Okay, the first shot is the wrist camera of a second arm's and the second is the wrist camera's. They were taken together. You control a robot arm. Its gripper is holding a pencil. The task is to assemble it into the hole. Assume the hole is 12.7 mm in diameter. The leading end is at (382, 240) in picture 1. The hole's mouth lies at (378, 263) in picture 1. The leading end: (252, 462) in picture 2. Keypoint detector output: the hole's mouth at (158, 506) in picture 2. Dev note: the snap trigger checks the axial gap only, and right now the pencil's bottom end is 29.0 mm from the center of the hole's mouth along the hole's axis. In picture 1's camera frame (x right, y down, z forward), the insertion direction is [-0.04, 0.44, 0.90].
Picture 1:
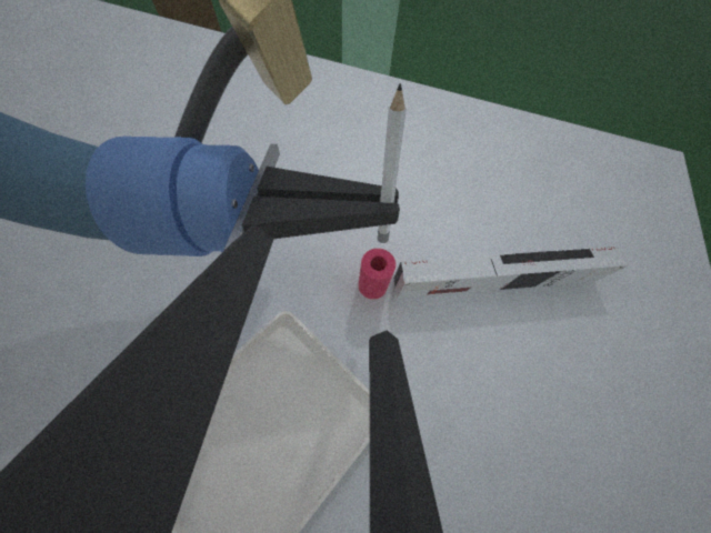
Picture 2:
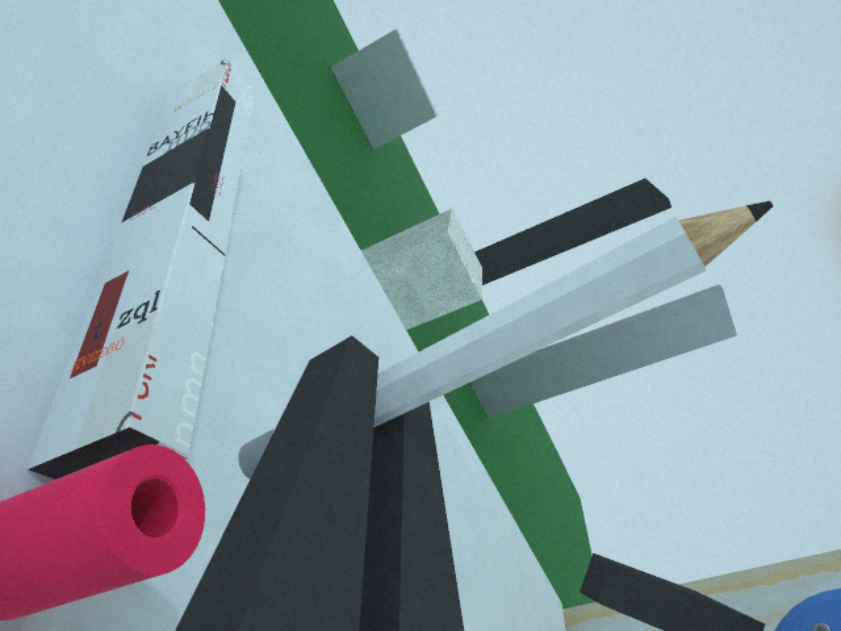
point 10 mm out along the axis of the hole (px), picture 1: (380, 257)
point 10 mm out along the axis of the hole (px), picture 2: (193, 494)
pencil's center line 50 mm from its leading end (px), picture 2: (455, 361)
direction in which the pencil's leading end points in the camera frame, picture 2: [-0.78, 0.44, 0.44]
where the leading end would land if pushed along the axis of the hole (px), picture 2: (144, 501)
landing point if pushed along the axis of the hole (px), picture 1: (378, 259)
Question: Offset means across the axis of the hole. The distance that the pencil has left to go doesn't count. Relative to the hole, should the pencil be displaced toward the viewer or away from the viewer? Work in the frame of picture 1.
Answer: Toward the viewer
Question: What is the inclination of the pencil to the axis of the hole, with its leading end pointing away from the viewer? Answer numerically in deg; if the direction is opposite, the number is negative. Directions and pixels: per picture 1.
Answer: -10
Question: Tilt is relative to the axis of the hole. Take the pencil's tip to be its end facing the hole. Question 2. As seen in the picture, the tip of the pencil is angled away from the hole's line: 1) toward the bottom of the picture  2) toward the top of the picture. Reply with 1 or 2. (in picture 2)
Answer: 1
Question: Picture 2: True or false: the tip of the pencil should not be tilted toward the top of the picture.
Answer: False
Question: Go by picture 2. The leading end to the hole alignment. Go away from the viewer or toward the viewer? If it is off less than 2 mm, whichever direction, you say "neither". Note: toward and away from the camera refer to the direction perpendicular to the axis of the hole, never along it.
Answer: away
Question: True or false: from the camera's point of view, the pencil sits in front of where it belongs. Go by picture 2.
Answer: True
